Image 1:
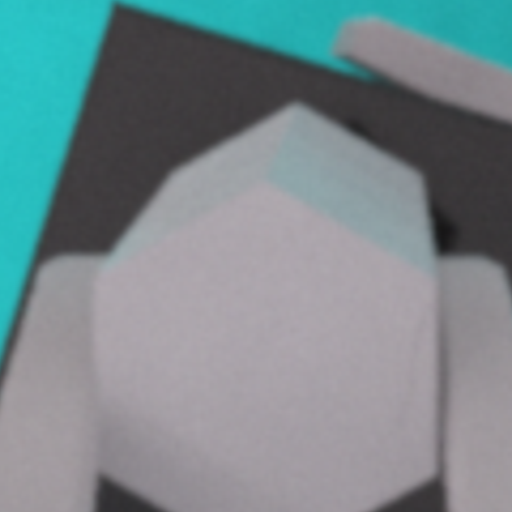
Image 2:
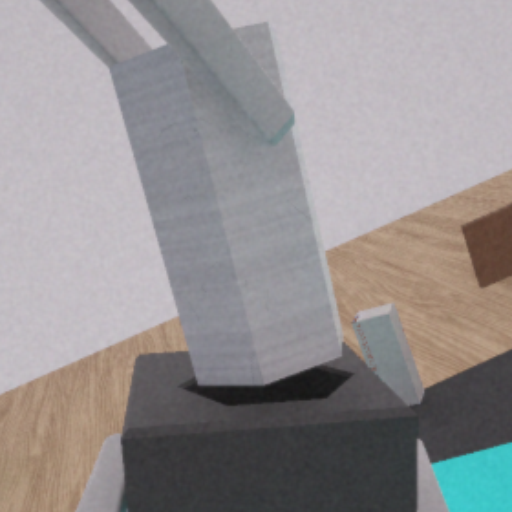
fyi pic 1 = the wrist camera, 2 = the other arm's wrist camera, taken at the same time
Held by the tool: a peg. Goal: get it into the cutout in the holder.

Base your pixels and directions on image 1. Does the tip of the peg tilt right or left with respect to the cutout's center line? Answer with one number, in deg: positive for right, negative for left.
3
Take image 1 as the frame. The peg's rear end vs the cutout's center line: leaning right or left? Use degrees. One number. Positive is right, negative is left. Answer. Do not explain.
-3
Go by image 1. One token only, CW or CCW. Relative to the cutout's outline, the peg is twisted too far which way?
CCW
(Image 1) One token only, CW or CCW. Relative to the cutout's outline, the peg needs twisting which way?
CW
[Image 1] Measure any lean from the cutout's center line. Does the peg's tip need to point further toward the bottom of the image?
Yes
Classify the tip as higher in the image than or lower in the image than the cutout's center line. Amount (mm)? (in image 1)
2 mm higher
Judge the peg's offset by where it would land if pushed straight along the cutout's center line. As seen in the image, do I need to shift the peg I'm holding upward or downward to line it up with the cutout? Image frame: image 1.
downward
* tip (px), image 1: [296, 244]
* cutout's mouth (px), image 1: [312, 264]
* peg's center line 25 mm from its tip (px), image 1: [286, 289]
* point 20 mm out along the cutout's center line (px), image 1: [314, 265]
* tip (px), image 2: [272, 358]
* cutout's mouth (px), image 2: [266, 380]
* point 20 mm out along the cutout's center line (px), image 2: [262, 279]
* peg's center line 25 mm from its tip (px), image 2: [242, 236]
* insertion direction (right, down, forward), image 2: [0.05, 0.96, 0.27]
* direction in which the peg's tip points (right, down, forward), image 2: [0.24, 0.93, 0.29]
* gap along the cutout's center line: 4 mm
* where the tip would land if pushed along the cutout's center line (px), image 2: [273, 376]
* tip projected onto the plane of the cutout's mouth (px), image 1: [296, 244]
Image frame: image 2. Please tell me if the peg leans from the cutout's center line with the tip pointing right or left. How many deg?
11° right
